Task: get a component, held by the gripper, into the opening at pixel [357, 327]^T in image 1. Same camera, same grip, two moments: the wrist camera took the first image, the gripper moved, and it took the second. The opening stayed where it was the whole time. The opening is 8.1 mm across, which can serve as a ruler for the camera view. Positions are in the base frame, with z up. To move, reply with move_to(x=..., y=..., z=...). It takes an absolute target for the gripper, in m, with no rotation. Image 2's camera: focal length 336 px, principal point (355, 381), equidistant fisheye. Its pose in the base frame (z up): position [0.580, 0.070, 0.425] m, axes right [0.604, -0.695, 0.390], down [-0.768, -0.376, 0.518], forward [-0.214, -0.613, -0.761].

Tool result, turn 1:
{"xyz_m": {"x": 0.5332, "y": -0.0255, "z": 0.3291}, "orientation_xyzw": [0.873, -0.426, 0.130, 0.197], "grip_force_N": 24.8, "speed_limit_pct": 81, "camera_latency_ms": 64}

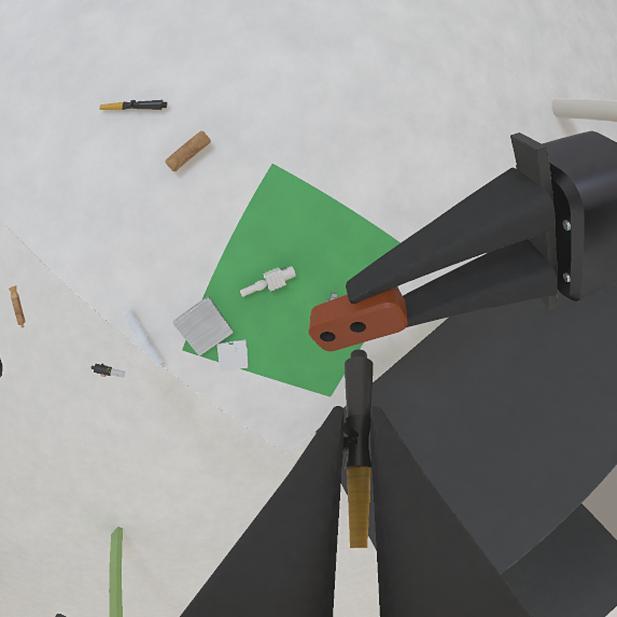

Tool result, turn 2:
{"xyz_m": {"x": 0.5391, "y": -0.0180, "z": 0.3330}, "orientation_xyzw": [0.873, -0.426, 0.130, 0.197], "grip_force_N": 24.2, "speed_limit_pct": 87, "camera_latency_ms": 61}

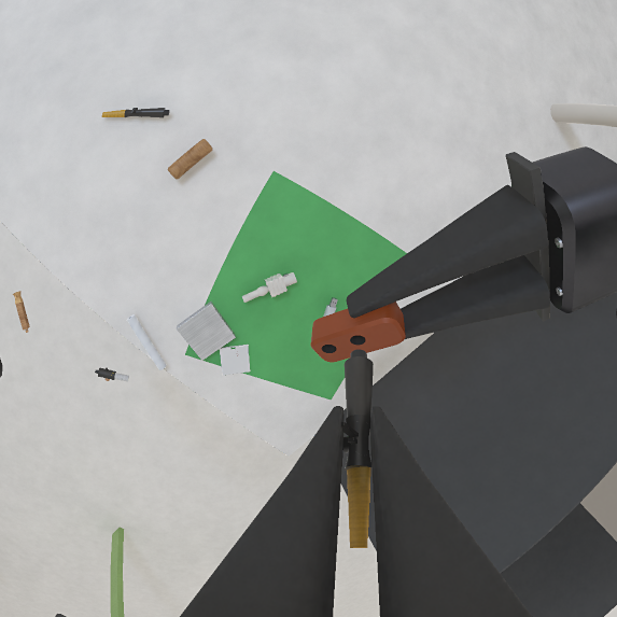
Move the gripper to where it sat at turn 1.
move_to(x=0.5332, y=-0.0255, z=0.3291)
